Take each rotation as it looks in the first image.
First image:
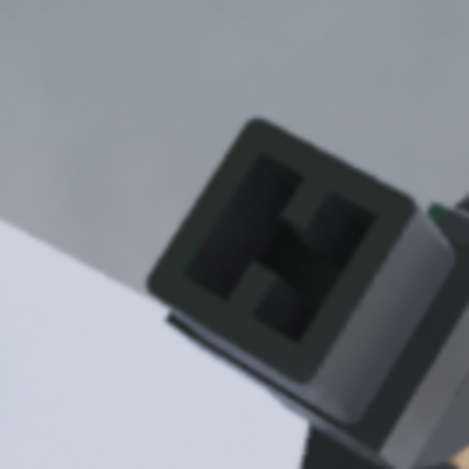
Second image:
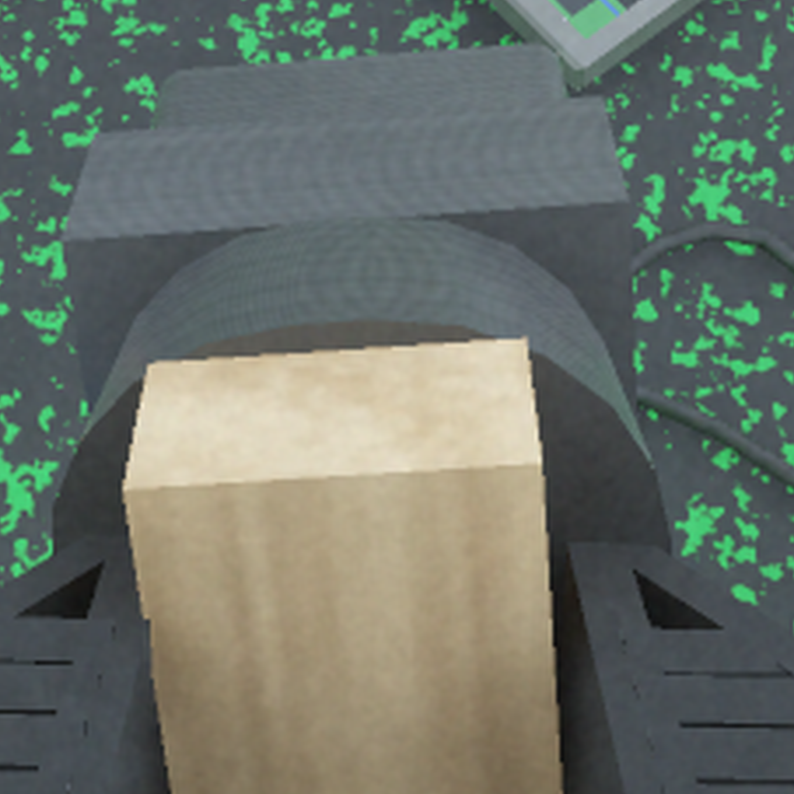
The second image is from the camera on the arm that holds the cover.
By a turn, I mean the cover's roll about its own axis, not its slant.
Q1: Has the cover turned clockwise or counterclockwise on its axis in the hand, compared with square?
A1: clockwise

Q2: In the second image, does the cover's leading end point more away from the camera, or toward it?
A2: away
